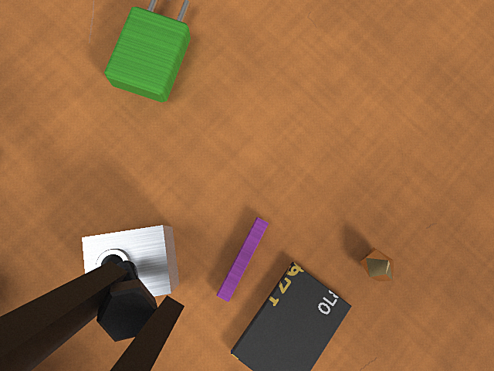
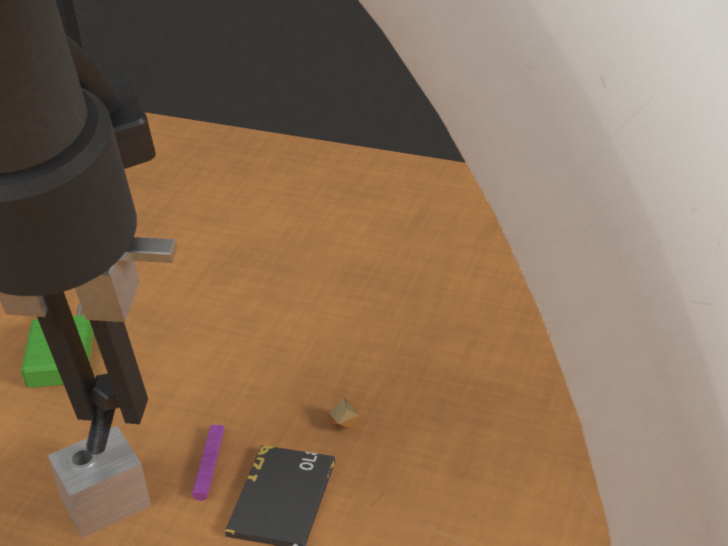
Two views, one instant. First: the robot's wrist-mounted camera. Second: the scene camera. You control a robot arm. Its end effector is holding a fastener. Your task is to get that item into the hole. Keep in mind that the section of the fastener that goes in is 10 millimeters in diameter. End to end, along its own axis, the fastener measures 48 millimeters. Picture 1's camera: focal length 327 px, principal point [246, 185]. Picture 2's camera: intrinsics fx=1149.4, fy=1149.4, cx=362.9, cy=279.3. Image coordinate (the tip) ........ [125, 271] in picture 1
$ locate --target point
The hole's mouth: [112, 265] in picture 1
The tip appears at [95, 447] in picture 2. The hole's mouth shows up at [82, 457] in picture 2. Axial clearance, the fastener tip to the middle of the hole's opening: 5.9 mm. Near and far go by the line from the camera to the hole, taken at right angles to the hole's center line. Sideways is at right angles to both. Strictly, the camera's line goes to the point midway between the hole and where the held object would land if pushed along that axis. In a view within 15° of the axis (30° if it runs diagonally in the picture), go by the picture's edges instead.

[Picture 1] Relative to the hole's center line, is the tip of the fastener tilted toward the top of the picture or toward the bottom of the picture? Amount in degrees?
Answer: up, 15°

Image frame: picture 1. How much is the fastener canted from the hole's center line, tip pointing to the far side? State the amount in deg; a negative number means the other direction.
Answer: 13

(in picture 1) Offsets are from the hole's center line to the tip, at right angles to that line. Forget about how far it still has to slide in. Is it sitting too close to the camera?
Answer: Yes

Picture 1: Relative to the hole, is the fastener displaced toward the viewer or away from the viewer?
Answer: Toward the viewer

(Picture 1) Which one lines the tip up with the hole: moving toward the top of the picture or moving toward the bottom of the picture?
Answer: up

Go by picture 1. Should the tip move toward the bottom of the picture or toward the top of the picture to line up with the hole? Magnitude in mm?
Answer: up, 4.1 mm

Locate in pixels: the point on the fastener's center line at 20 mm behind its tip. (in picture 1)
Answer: [126, 285]

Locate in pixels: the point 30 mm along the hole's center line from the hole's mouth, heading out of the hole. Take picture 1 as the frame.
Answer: [85, 272]

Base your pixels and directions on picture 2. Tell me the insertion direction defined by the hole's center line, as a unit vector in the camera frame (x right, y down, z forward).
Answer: [0.04, 0.79, 0.62]

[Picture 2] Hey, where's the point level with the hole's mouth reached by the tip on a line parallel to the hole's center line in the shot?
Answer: [97, 455]

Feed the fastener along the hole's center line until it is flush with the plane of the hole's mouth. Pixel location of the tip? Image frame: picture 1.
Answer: [128, 269]
